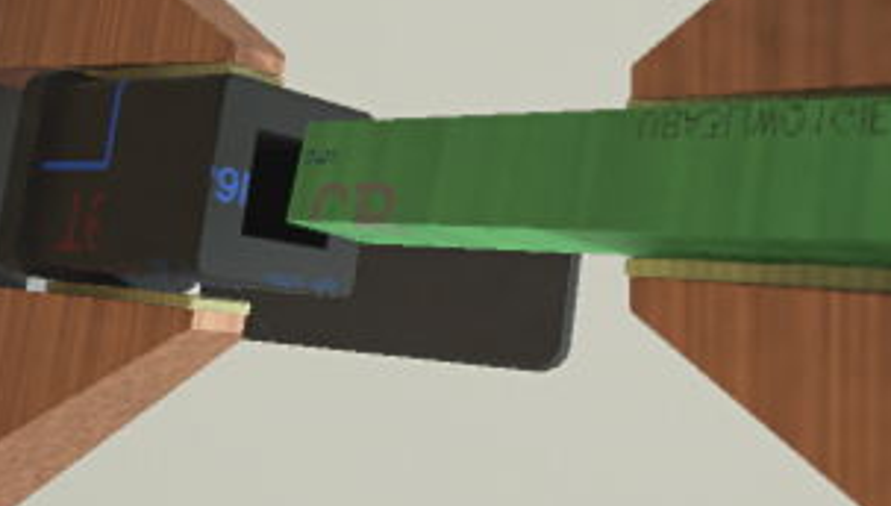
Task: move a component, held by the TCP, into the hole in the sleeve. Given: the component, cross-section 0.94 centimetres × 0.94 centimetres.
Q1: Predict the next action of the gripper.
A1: Tilt the component's back end 2 deg further from the camera, pivoting on its leading end. Roll it 5 deg anticlockwise, as seen from its back end. Move the component 0.7 mm toward the bottom of the picture and 4.3 mm further from the camera. Then slide it straight in.
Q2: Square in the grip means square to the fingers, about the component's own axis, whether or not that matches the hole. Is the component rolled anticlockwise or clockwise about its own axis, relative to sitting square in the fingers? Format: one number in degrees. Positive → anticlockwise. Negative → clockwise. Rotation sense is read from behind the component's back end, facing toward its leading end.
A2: -14
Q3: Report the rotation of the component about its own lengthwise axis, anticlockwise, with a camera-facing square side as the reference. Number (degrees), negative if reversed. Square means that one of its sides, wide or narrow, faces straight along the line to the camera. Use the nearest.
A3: -15
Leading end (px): (337, 184)
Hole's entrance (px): (293, 190)
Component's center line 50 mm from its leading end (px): (793, 185)
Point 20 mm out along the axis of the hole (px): (432, 193)
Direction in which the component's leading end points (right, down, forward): [-0.80, 0.00, 0.60]
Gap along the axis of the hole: 11.7 mm
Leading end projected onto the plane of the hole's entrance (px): (258, 182)
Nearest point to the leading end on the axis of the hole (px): (371, 191)
